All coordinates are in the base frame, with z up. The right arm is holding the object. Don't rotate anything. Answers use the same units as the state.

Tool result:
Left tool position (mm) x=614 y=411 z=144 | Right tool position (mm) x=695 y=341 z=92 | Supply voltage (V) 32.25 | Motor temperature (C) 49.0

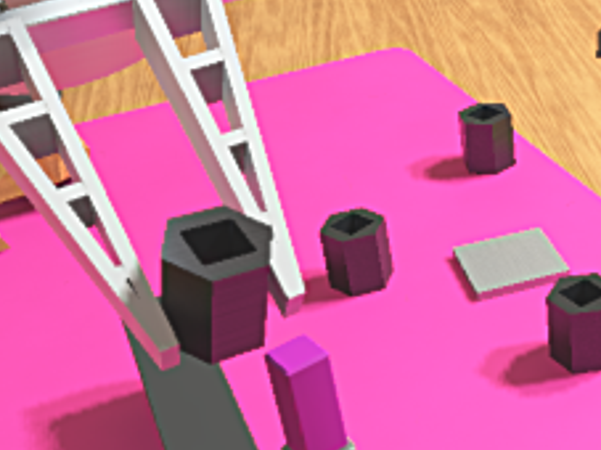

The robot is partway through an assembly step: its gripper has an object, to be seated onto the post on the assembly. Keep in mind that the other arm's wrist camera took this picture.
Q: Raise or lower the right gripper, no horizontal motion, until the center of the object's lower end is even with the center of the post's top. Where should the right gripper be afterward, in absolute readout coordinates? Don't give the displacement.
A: x=695 y=341 z=78
